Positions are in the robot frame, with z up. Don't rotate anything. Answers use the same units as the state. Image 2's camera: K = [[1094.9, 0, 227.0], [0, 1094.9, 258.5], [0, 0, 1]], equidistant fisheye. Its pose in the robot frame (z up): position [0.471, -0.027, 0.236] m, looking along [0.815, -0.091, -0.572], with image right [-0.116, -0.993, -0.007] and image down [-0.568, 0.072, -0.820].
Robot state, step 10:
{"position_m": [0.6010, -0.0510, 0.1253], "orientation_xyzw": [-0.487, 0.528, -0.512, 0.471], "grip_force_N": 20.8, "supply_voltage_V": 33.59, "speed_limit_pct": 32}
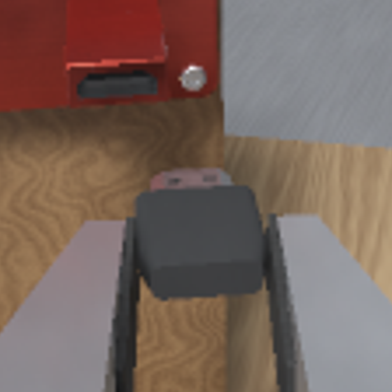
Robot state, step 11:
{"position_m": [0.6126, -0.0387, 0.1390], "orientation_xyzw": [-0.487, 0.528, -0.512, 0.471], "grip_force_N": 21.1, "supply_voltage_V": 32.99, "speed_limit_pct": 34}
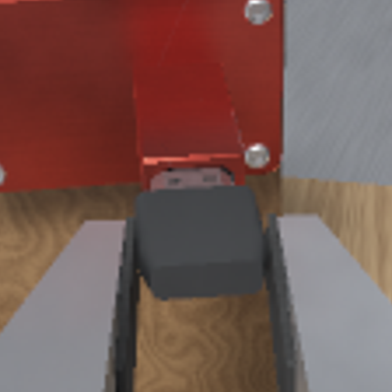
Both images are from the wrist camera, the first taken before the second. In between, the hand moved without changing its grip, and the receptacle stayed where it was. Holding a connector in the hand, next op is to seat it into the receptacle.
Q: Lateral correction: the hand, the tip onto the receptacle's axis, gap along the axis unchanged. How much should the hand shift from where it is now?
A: [0.0000, -0.0007, 0.0000]
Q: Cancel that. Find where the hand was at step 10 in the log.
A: [0.6010, -0.0510, 0.1253]
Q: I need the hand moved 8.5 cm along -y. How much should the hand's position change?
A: [0.0000, -0.0850, 0.0000]
